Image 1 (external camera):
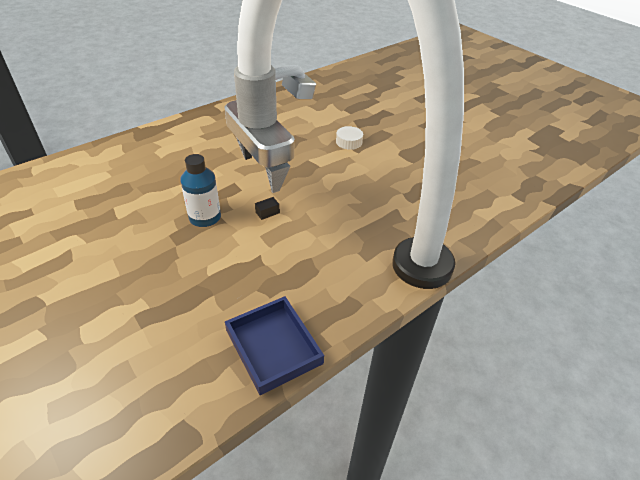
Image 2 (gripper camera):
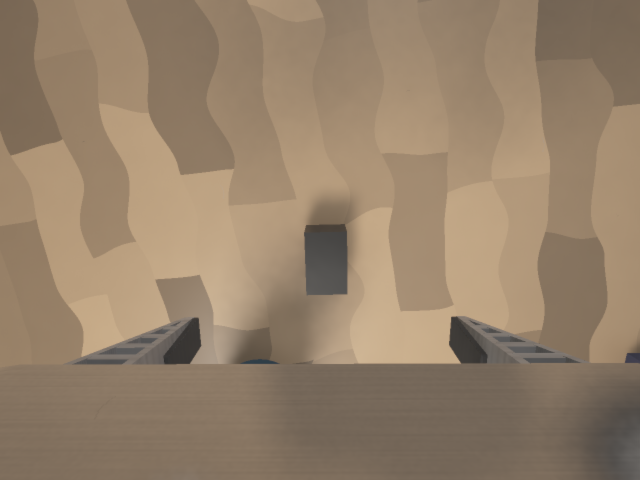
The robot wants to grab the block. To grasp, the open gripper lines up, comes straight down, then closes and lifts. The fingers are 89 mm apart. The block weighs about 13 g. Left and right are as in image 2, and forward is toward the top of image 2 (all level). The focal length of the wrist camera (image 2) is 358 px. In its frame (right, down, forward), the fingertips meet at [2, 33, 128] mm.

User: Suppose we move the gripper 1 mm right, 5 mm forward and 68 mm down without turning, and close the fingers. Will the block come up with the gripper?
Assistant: Yes

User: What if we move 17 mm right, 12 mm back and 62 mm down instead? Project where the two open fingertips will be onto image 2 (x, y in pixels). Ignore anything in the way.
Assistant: [273, 296] and [440, 295]

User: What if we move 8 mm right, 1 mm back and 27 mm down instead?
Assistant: [240, 303] and [447, 302]

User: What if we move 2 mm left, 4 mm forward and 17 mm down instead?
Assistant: [208, 302] and [429, 300]

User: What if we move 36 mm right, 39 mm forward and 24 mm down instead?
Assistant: [302, 213] and [528, 211]

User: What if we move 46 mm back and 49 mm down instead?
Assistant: [238, 367] and [409, 366]

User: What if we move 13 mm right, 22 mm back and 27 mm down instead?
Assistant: [254, 348] and [454, 347]

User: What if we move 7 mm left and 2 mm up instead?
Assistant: [179, 333] and [431, 332]
